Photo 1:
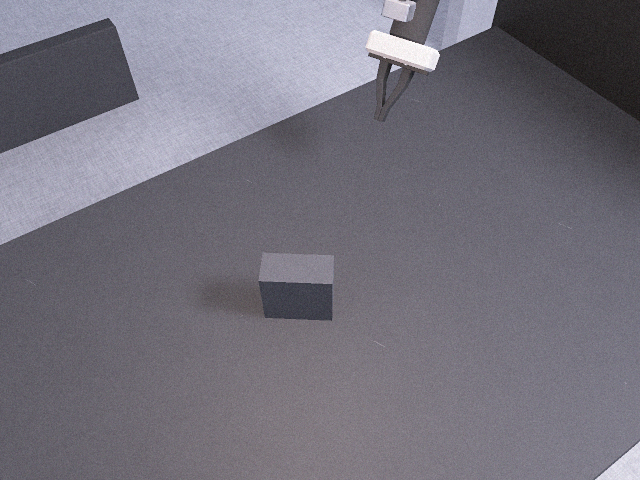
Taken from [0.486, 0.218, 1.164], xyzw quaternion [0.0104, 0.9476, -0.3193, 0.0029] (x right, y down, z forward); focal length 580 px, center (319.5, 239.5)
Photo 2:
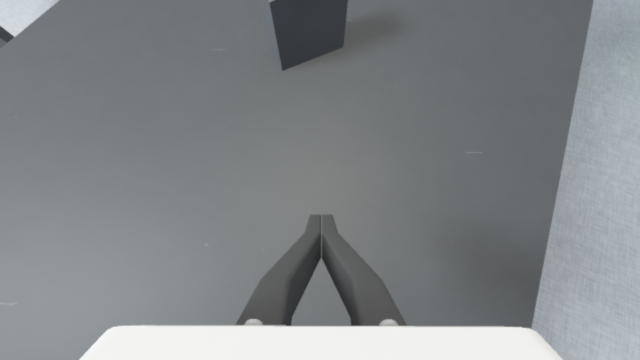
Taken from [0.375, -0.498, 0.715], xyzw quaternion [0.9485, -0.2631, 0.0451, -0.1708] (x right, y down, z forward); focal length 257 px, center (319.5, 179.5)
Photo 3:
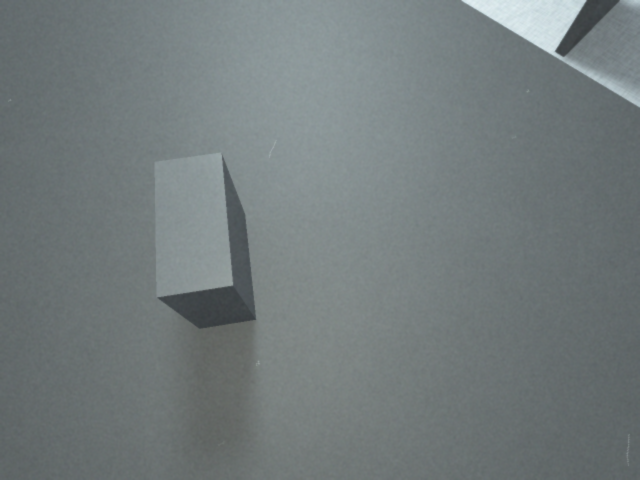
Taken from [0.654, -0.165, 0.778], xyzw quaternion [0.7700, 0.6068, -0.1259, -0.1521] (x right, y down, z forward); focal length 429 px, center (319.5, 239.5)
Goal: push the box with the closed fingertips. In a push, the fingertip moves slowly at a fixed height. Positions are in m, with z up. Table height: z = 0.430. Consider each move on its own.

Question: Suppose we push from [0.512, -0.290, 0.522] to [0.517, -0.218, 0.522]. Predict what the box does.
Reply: It starts to tip over.

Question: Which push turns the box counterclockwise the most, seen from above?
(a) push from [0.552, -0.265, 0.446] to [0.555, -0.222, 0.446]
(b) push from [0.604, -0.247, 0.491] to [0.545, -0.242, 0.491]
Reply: (a)

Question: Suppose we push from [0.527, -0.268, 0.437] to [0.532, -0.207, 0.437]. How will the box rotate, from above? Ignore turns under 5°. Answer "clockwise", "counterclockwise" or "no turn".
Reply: counterclockwise
